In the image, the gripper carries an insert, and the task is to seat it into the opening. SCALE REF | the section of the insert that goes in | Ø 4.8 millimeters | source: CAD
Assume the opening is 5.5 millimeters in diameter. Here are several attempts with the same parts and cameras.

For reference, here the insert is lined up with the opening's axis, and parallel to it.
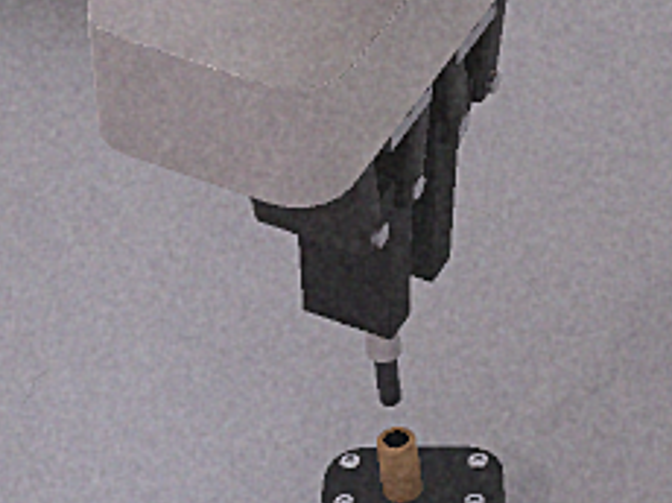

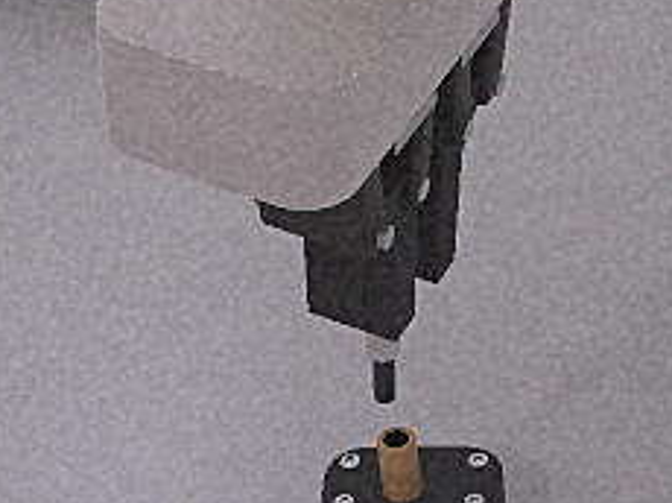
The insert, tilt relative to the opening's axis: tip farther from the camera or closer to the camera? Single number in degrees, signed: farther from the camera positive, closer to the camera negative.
3

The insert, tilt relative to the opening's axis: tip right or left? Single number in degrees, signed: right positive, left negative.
-4

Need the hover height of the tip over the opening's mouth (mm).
9.8

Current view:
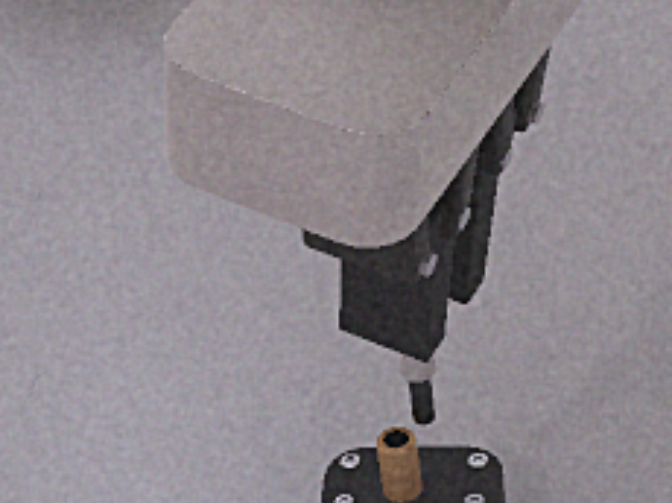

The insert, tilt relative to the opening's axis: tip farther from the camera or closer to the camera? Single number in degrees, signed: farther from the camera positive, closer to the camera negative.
0

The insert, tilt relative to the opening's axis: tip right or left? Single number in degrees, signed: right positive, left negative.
0

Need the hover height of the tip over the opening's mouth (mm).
2.5

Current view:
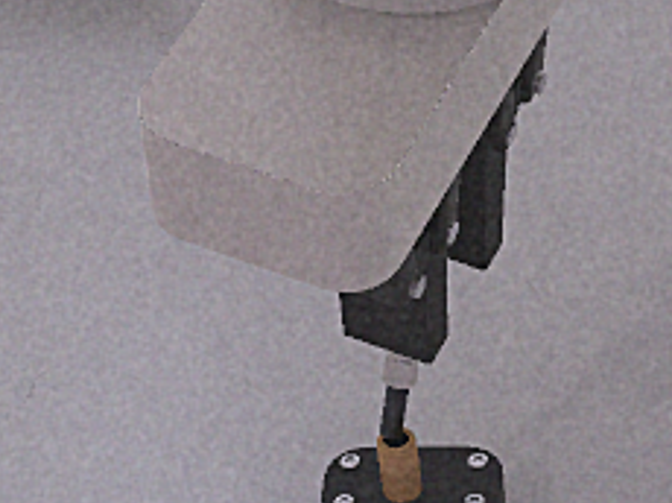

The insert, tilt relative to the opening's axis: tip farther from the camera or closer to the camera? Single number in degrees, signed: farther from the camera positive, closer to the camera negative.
-9

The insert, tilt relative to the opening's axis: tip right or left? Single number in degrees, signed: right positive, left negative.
-14

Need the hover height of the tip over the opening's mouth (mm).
0.8

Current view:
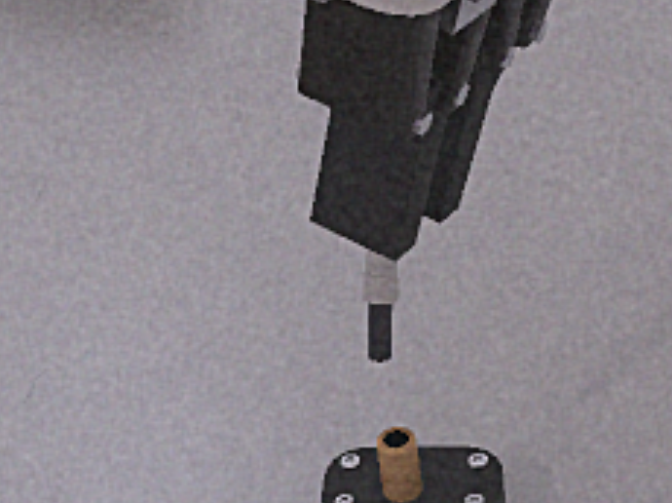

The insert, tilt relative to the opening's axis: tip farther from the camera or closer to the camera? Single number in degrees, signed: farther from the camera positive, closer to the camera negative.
-14

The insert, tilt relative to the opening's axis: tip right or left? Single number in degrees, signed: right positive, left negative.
-8

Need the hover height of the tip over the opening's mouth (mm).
25.1

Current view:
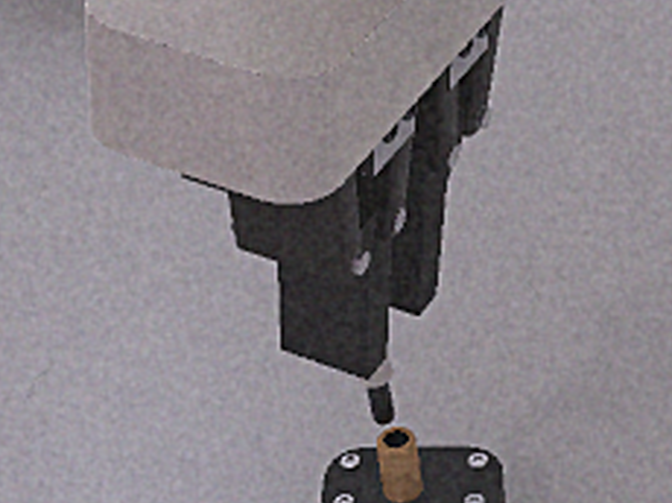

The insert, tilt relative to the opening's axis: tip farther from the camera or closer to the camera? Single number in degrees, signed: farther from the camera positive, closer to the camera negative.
6

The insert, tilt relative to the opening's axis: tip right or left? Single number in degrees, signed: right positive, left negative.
3

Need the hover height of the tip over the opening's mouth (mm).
4.4

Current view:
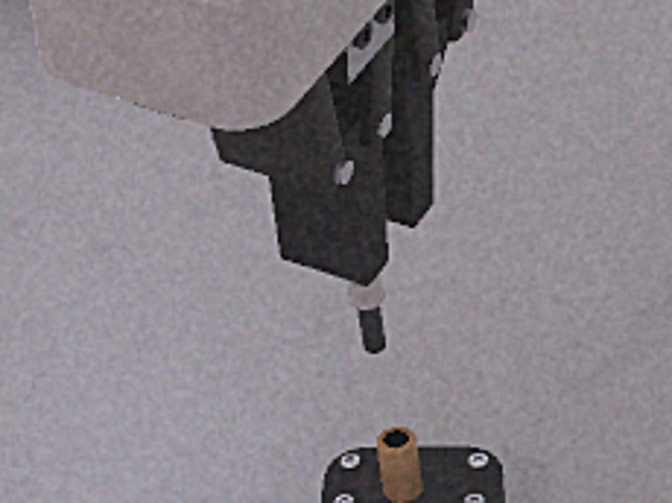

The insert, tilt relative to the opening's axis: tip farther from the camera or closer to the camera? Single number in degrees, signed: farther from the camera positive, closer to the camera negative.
2

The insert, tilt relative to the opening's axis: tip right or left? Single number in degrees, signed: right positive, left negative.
1

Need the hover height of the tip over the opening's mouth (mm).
25.9

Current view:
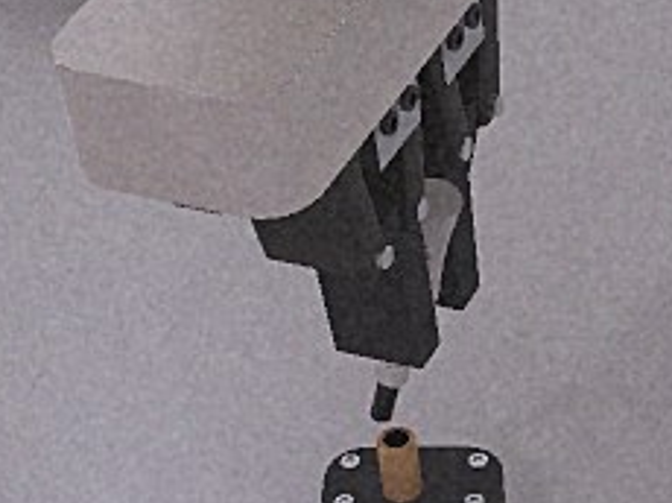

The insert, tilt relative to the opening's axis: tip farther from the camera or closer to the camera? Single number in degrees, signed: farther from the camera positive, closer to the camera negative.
9

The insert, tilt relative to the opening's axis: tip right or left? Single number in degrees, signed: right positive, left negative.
-14

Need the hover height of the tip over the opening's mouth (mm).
2.6
